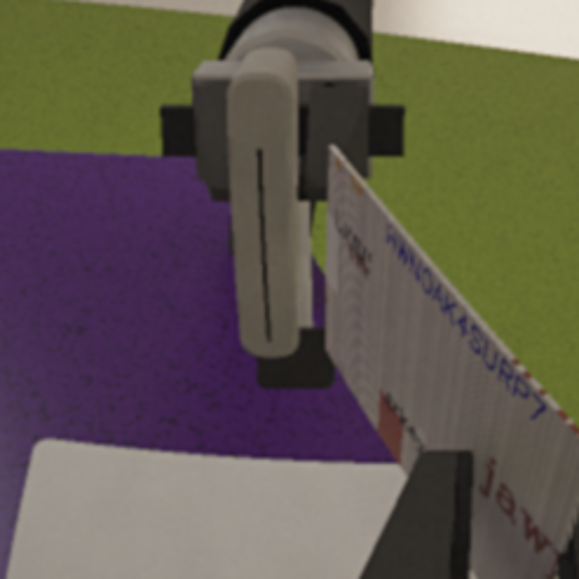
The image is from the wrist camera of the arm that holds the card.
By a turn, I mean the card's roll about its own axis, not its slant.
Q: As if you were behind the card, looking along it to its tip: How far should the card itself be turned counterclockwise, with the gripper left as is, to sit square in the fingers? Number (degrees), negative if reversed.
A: 10
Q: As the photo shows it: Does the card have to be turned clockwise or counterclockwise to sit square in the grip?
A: Counterclockwise
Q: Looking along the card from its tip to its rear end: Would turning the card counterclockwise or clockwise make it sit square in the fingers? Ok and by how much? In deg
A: Clockwise, 10°
